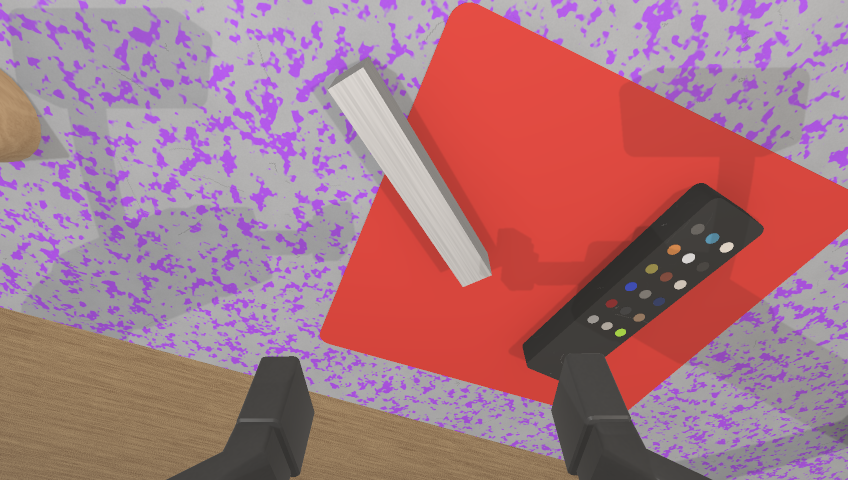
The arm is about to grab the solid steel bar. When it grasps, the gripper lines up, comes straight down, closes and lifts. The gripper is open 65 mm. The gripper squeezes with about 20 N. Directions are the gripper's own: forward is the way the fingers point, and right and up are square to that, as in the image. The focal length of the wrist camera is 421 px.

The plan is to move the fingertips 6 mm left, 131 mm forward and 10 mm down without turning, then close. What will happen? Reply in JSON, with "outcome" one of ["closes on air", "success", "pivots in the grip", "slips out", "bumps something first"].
{"outcome": "success"}

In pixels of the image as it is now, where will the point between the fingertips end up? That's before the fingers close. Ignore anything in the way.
(417, 184)

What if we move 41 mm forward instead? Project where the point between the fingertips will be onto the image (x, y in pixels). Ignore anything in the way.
(432, 282)

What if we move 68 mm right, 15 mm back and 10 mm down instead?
(712, 463)

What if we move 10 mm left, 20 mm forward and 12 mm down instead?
(399, 355)
